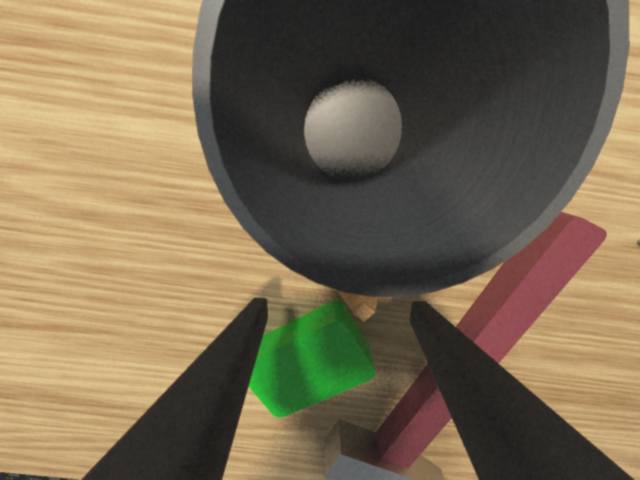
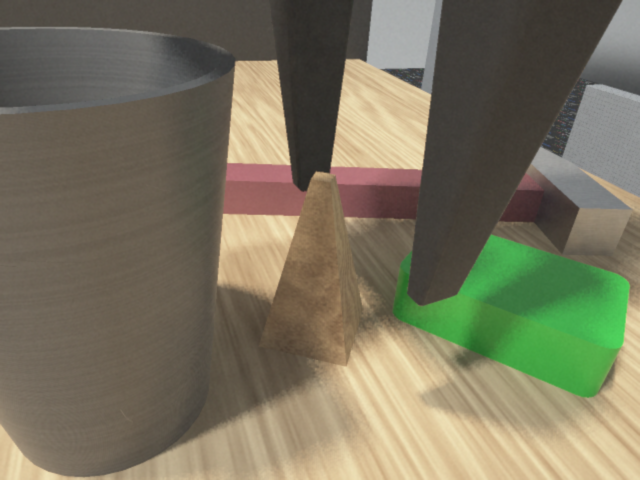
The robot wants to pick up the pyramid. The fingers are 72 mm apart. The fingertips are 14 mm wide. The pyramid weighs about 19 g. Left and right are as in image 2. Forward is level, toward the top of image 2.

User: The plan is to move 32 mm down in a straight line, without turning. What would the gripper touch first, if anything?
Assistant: Nothing
